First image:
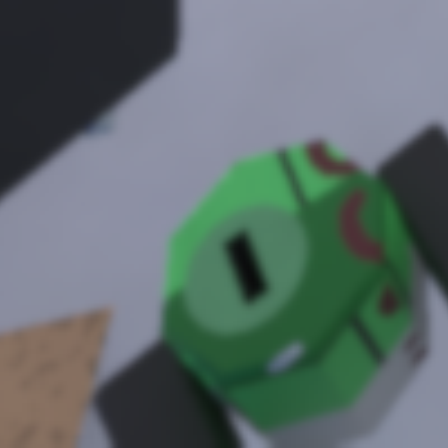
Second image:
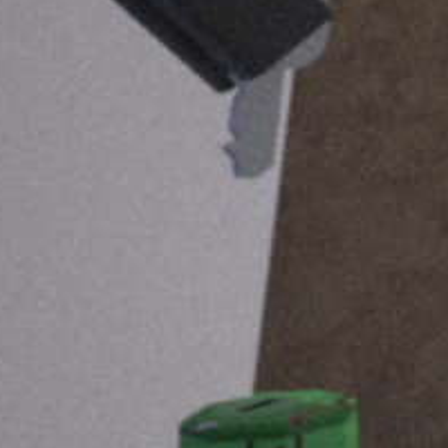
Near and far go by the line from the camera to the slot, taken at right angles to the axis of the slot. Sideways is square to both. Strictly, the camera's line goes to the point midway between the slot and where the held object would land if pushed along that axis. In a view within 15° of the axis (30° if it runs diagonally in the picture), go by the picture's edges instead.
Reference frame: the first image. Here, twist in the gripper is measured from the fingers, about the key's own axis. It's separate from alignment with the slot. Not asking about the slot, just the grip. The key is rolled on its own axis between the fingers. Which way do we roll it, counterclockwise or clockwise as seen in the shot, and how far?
Clockwise, 17°

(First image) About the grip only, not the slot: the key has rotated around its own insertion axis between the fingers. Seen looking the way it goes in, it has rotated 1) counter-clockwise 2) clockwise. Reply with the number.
1

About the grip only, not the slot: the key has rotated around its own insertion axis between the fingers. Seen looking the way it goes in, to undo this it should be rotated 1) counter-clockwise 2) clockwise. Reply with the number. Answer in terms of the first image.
2

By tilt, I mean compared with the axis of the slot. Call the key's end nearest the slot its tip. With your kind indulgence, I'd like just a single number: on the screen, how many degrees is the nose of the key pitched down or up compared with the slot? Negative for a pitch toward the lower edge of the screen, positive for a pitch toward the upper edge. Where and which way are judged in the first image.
-6°

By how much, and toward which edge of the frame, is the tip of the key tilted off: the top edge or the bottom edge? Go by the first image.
6° toward the bottom edge

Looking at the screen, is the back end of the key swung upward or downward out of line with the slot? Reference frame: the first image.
upward

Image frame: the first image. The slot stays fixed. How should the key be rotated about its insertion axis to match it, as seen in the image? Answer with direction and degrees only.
counterclockwise 21 degrees

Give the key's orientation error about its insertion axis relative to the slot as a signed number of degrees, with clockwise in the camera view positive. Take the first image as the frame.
21°

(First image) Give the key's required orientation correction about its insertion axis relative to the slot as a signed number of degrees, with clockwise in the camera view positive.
-21°

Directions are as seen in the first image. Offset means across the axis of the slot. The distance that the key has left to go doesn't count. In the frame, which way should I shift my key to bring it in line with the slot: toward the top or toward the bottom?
top

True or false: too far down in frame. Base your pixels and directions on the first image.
True

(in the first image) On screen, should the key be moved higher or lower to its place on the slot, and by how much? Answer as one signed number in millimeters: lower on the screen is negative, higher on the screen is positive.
+1 mm

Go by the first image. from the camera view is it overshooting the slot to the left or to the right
to the left

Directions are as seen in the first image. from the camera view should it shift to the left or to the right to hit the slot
to the right
